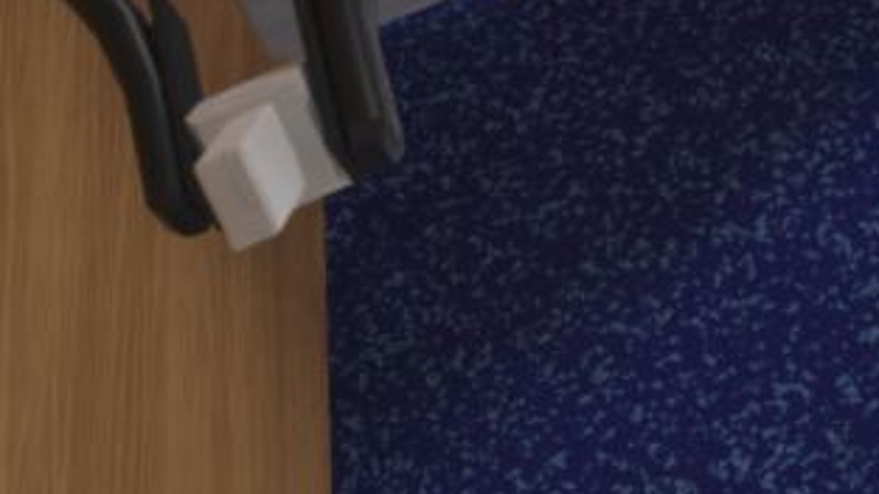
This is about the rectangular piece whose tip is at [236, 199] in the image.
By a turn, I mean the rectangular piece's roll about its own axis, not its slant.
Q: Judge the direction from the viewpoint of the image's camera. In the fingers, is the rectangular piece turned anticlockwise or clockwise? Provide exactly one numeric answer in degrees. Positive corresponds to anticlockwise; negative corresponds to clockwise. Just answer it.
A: 4.3
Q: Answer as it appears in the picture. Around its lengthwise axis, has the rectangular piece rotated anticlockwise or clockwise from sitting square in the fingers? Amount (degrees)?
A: Anticlockwise, 4.3°
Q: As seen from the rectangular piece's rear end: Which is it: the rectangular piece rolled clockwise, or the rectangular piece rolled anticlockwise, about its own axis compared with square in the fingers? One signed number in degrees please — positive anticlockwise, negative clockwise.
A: -4.3
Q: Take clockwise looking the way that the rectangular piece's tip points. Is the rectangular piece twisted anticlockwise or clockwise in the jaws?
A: Clockwise
